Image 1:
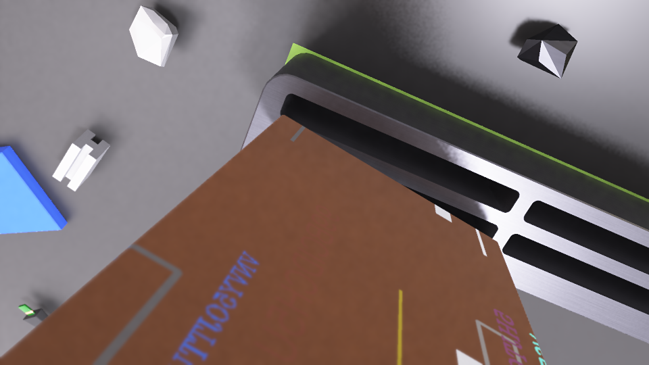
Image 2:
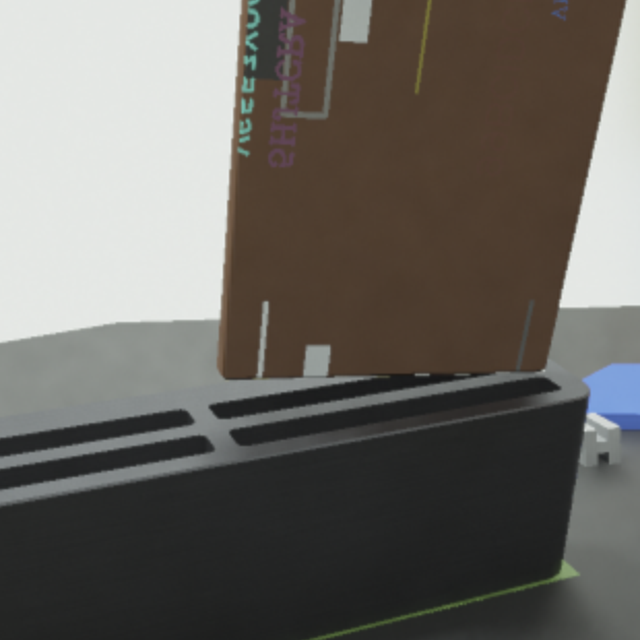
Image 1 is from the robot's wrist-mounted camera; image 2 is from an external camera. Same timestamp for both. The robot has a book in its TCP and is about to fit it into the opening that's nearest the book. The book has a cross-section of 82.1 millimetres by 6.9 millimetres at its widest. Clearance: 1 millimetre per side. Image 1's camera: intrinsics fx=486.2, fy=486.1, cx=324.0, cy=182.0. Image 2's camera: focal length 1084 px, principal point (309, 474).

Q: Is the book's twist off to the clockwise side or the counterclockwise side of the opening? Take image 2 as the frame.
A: clockwise

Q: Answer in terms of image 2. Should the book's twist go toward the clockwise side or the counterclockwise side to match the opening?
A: counterclockwise

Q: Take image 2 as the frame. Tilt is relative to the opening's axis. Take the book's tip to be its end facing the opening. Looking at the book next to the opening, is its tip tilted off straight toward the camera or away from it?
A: Its tip is tilted off toward the camera.

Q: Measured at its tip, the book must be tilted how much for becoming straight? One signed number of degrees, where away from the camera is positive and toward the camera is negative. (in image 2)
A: +2°

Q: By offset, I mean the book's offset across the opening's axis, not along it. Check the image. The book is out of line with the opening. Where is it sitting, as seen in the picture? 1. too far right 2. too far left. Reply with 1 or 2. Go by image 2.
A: 1

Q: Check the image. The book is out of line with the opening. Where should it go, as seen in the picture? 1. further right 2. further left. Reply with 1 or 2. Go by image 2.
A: 2

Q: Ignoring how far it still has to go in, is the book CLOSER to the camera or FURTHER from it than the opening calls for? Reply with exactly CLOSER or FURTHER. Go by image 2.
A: CLOSER

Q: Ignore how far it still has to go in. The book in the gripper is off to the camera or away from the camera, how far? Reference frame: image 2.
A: To the camera, 2.8 mm.

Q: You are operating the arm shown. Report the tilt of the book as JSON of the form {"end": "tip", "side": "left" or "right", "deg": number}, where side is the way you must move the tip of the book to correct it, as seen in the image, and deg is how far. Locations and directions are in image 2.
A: {"end": "tip", "side": "right", "deg": 4}
